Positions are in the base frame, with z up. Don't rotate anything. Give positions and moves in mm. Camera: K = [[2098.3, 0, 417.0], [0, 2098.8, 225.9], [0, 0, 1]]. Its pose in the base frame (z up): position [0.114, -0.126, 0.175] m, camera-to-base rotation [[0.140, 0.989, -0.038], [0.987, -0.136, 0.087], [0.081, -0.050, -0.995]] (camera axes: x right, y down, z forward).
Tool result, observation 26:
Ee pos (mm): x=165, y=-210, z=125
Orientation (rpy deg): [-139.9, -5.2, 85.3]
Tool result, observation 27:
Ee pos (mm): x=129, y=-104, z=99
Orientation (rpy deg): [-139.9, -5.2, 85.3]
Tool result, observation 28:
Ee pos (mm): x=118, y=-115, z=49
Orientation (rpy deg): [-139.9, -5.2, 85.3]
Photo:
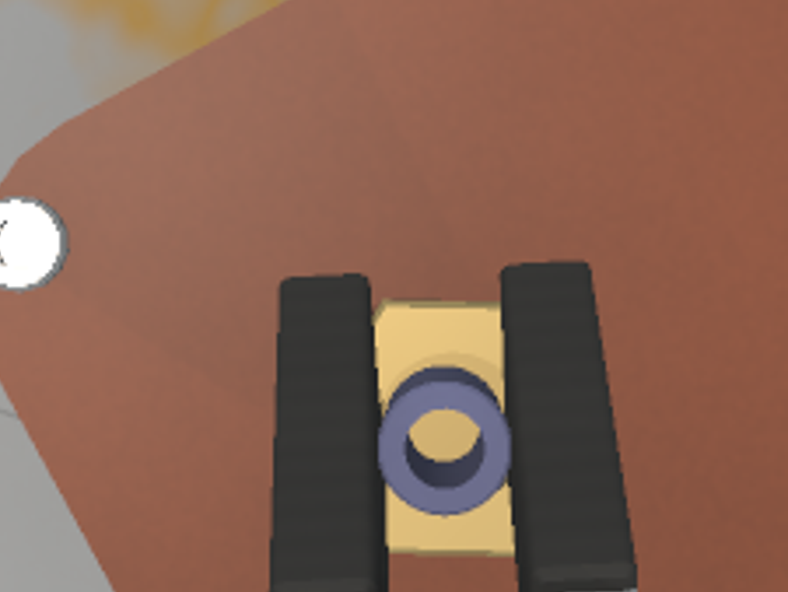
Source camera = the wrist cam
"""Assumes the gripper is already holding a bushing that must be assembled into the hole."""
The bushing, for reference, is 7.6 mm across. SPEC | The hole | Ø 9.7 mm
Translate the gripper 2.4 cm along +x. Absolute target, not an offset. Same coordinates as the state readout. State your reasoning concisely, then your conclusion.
Now at x=118, y=-115, z=49
Move by x=24, y=0, z=0
x: 118 + 24 = 142
y: -115 + 0 = -115
z: 49 + 0 = 49
=> x=142, y=-115, z=49
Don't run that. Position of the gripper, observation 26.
x=165, y=-210, z=125
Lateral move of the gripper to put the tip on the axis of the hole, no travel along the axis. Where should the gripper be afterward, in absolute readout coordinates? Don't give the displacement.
x=118, y=-114, z=49
